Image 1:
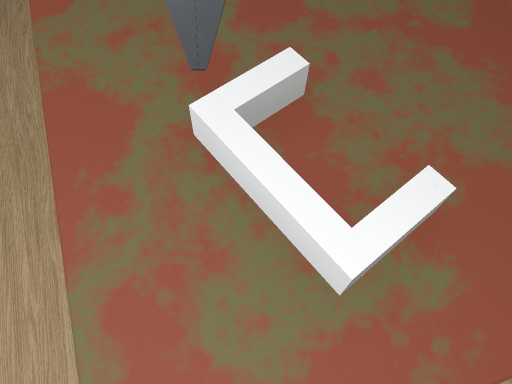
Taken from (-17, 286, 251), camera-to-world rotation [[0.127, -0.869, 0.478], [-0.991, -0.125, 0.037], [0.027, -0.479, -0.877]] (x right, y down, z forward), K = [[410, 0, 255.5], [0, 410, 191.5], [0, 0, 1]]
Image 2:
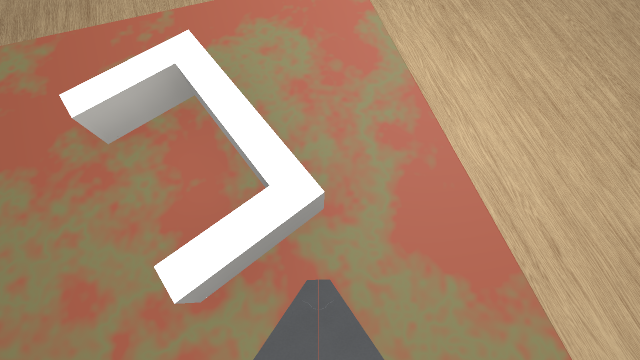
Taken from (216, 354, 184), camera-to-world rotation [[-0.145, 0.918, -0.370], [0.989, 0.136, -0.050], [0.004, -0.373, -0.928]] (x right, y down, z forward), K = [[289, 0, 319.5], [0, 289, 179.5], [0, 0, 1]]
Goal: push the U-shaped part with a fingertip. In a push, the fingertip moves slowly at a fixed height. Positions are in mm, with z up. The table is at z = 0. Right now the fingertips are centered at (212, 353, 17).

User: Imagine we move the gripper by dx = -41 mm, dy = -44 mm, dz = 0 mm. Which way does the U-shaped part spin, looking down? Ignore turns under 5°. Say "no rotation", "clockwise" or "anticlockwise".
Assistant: no rotation
